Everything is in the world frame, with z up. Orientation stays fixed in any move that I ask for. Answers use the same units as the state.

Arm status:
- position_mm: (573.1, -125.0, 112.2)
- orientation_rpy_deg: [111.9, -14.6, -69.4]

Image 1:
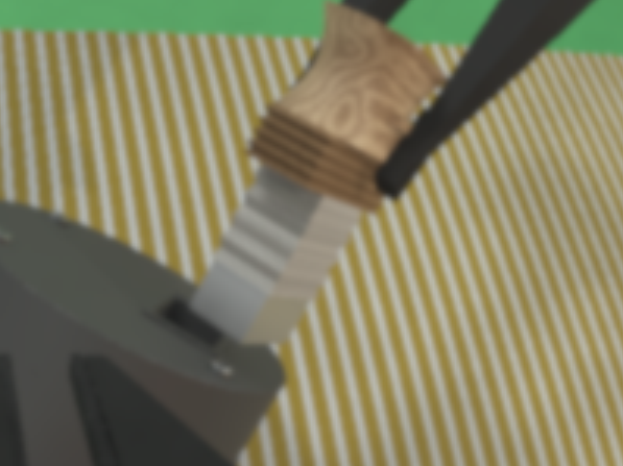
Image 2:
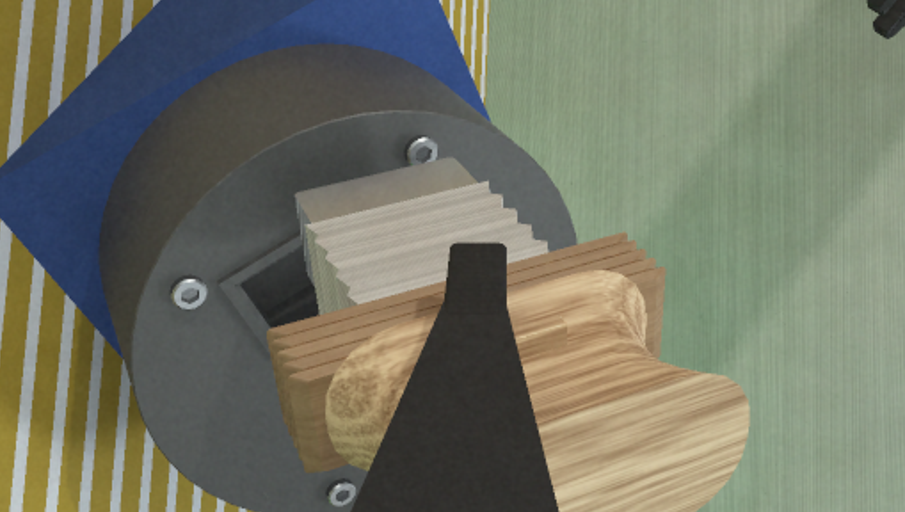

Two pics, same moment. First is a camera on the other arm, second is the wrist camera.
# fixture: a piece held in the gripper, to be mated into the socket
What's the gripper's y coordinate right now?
-125.0
